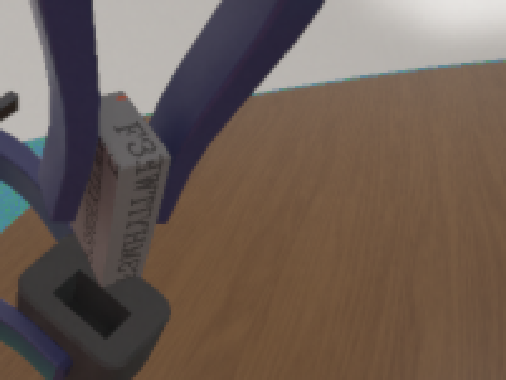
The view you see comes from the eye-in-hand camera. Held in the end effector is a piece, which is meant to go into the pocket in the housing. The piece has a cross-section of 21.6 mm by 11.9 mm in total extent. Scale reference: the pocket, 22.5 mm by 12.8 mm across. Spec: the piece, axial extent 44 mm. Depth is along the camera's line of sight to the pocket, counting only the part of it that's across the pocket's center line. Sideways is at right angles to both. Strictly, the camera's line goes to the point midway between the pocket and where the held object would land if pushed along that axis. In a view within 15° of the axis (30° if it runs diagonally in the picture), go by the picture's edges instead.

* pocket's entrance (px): [92, 303]
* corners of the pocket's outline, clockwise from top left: [52, 293], [79, 269], [132, 313], [106, 340]
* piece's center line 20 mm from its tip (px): [112, 200]
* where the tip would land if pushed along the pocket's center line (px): [91, 302]
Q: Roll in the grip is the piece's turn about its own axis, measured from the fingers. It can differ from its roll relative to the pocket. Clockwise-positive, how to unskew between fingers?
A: +10°
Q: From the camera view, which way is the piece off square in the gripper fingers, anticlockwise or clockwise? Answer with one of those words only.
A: anticlockwise
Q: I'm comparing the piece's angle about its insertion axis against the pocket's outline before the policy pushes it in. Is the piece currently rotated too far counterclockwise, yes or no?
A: No.
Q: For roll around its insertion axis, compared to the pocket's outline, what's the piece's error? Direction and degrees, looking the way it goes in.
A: Clockwise 27°
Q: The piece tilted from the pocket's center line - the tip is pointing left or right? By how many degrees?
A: 3° right
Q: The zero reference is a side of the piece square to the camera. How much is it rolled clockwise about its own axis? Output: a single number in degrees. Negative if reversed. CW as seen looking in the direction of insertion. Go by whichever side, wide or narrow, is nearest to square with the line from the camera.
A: -31
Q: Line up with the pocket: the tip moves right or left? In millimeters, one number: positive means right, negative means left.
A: 0.3
